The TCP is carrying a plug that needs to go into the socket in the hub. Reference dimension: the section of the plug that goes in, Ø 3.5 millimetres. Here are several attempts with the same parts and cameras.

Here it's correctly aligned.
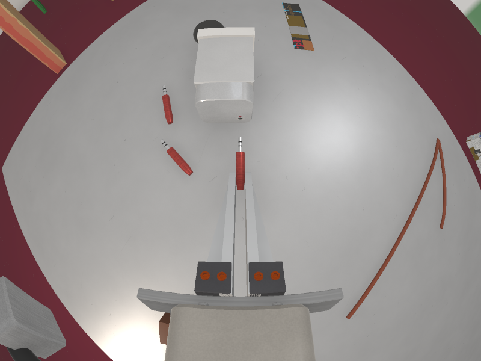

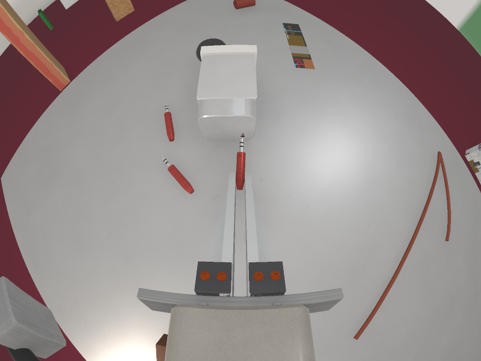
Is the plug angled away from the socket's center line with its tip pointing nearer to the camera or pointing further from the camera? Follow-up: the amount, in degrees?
nearer, 1 degree
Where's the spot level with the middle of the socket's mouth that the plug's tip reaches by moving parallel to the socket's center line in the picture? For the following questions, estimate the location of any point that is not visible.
[241, 136]
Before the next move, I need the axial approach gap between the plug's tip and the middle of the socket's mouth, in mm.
1.7 mm

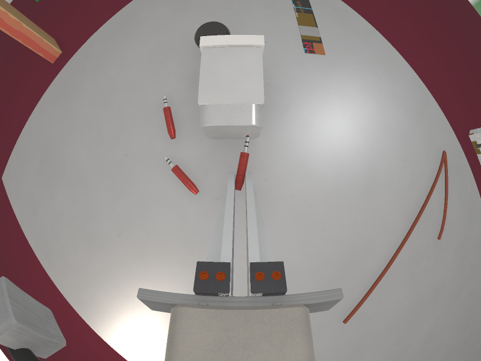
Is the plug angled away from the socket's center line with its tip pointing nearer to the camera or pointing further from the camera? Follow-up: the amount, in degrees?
0 degrees
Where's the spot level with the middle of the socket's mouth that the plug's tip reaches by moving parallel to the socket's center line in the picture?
[248, 136]
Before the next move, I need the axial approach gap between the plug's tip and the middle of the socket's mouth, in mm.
0.4 mm

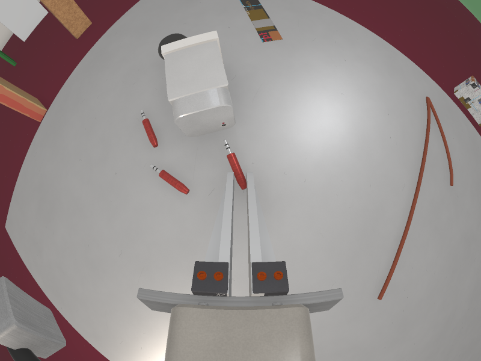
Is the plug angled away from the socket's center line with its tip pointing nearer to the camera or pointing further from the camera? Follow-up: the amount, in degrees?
0 degrees
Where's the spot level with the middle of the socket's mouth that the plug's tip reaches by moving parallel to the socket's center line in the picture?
[221, 128]
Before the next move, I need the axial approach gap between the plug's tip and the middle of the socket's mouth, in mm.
11.9 mm

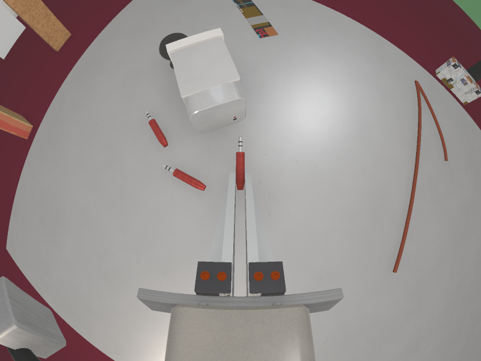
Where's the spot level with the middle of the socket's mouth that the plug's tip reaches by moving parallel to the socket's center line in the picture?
[234, 120]
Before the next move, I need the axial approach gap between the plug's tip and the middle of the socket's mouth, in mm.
16.9 mm

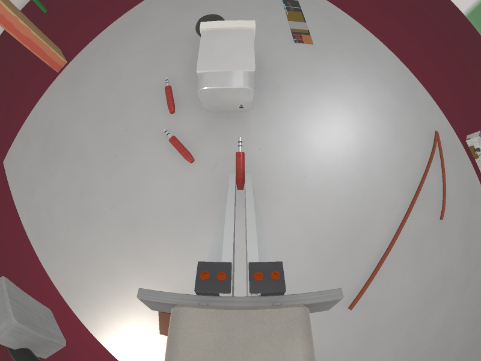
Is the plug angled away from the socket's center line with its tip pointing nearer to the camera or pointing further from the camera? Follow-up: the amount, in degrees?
0 degrees
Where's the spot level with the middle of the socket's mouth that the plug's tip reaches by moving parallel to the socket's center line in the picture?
[240, 107]
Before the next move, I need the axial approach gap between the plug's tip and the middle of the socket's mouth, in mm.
28.9 mm

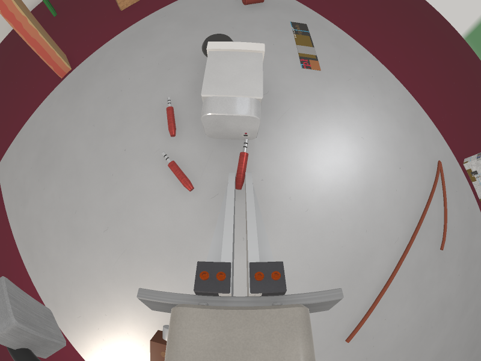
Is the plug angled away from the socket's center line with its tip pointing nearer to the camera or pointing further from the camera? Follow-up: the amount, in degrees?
further, 2 degrees
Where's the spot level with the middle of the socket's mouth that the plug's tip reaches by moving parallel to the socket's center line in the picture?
[246, 137]
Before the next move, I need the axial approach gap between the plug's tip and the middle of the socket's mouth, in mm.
1.6 mm

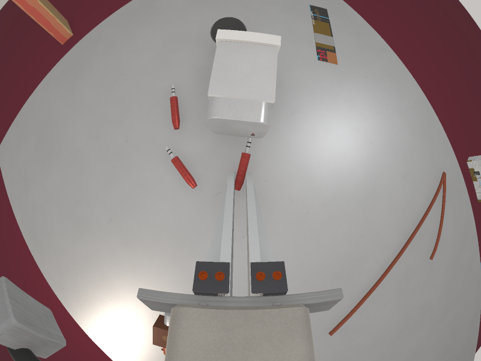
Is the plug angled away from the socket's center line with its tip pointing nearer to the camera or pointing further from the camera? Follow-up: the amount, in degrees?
nearer, 6 degrees
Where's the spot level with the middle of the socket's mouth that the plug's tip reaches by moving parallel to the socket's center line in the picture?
[250, 135]
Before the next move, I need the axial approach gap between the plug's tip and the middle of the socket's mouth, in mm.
1.8 mm
